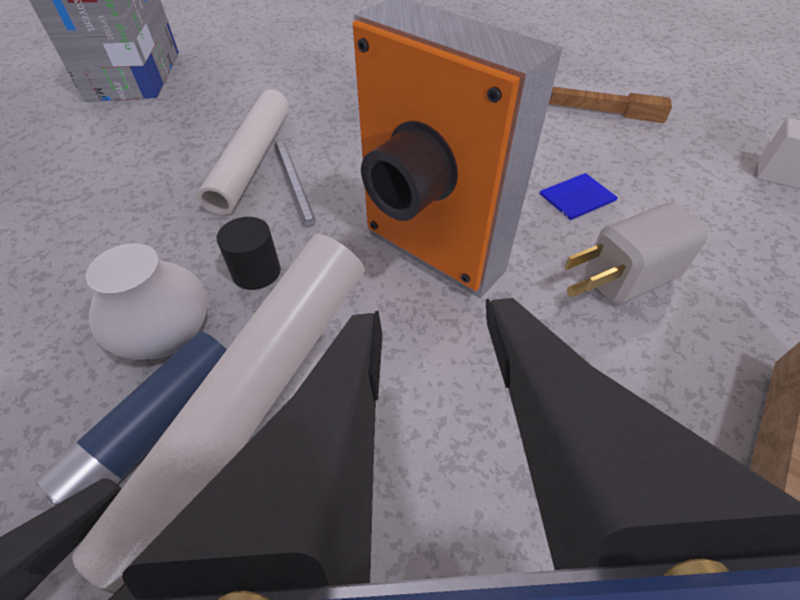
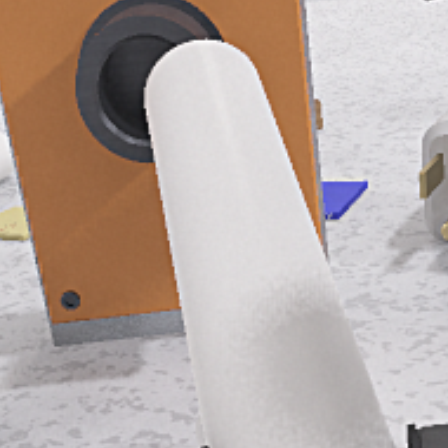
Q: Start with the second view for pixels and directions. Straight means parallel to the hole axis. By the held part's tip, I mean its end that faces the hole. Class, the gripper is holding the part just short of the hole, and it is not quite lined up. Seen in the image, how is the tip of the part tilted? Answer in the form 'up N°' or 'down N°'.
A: up 15°

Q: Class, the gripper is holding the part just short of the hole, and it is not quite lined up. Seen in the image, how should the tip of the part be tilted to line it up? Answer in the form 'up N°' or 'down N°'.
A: down 15°

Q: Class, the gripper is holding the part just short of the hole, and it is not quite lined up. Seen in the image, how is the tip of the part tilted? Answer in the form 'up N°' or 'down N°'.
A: up 15°

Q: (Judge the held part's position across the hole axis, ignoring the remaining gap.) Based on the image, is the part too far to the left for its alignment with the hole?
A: No

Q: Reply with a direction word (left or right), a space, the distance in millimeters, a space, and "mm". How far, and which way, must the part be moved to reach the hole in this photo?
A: left 11.7 mm

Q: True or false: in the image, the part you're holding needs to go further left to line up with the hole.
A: True

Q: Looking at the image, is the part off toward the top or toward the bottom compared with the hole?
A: It's off toward the top of the image.

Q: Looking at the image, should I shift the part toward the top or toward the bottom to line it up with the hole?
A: Shift it toward the bottom of the image.

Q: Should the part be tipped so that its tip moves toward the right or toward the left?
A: Its tip should move toward the right.
